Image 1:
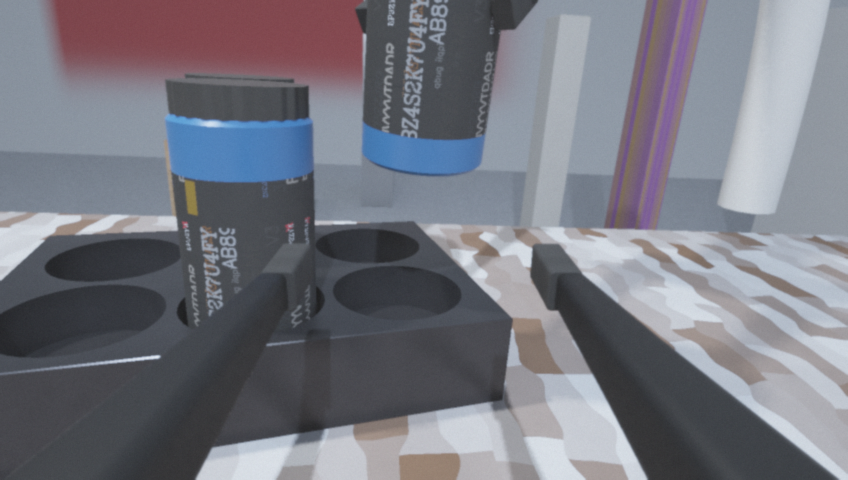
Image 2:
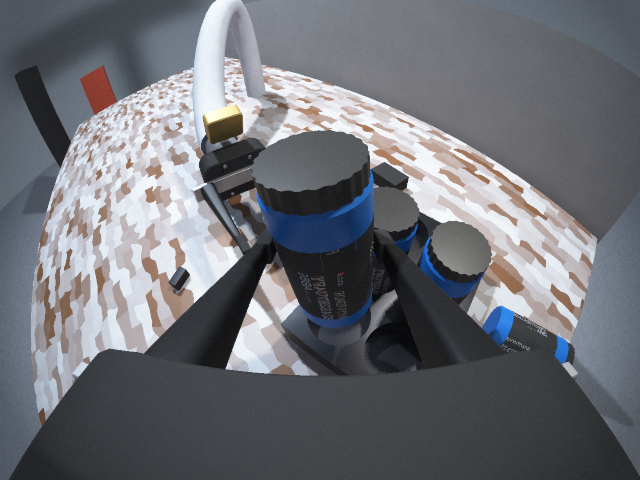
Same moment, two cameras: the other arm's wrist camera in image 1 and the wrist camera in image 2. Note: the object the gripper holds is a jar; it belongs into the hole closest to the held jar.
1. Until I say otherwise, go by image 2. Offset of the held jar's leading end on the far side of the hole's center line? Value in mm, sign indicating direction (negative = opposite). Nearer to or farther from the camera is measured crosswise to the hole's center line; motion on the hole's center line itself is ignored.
-10
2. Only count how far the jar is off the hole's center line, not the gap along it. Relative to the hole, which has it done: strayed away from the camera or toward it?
toward
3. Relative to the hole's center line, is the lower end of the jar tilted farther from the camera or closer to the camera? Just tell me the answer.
closer
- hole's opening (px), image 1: (397, 289)
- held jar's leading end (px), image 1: (421, 158)
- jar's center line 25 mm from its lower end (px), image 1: (426, 103)
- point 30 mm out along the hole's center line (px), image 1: (400, 232)
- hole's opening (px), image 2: (339, 315)
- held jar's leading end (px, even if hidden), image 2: (335, 295)
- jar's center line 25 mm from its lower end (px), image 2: (332, 277)
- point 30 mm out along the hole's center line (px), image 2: (339, 302)
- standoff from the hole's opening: 65 mm
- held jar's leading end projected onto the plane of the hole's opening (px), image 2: (335, 324)
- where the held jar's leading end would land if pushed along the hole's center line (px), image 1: (414, 285)
